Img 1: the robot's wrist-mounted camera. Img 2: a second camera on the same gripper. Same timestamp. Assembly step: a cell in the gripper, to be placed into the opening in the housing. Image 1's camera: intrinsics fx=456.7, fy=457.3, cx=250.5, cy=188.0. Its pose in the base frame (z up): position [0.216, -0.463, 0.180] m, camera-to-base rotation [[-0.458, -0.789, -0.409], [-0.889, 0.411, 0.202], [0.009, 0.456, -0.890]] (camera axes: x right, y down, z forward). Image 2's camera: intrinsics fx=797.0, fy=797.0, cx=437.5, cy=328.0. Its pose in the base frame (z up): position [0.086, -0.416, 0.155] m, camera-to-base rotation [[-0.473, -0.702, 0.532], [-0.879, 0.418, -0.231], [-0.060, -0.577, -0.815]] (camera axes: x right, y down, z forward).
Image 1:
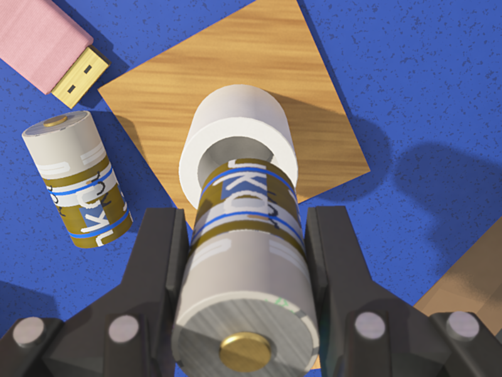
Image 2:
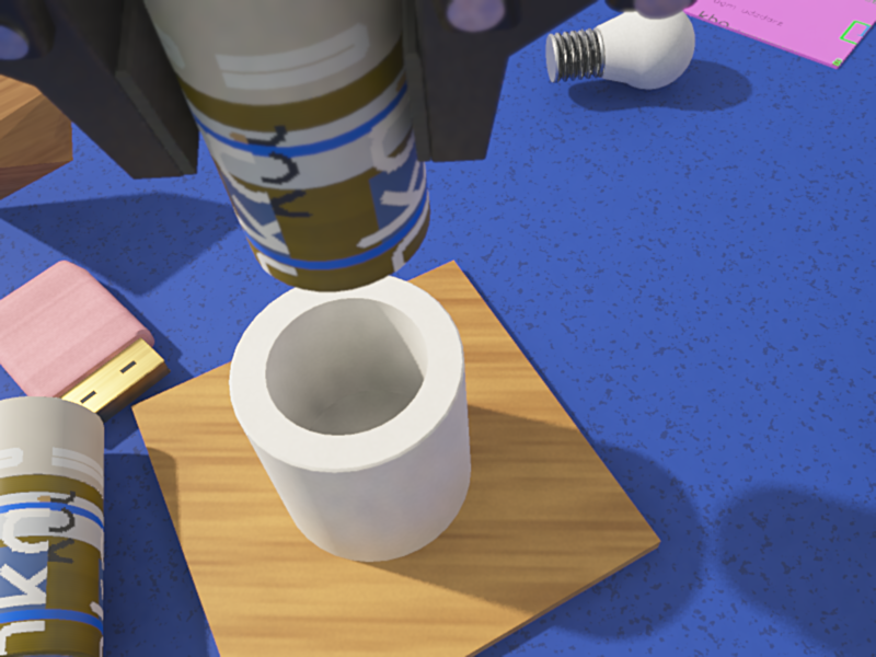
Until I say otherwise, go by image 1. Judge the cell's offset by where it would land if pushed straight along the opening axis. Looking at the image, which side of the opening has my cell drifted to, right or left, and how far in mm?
Right, 3.0 mm
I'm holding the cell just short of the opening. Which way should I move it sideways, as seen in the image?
Left.
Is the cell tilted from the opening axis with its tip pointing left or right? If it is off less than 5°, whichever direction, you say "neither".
neither
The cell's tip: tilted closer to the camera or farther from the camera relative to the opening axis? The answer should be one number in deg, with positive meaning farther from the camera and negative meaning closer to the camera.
-2
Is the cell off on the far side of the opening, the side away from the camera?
No
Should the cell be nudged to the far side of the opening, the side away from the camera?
Yes
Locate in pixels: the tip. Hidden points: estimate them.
x=248, y=201
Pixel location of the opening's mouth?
x=238, y=175
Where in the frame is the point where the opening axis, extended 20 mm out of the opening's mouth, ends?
x=237, y=204
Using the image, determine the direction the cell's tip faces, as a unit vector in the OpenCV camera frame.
[0.01, -0.49, 0.87]
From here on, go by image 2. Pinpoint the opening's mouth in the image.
x=346, y=362
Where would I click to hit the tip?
x=339, y=219
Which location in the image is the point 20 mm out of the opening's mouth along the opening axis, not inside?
x=325, y=288
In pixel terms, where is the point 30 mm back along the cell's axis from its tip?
x=291, y=41
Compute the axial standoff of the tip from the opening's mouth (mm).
28.3 mm
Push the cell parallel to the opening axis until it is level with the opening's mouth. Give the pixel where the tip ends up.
x=366, y=333
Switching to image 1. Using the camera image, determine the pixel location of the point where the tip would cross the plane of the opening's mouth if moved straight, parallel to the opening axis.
x=248, y=159
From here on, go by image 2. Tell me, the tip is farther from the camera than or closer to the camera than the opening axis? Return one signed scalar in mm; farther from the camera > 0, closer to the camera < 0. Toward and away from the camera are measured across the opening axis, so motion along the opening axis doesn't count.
4.8
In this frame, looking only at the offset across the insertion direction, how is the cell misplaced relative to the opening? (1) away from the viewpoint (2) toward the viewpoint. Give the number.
1
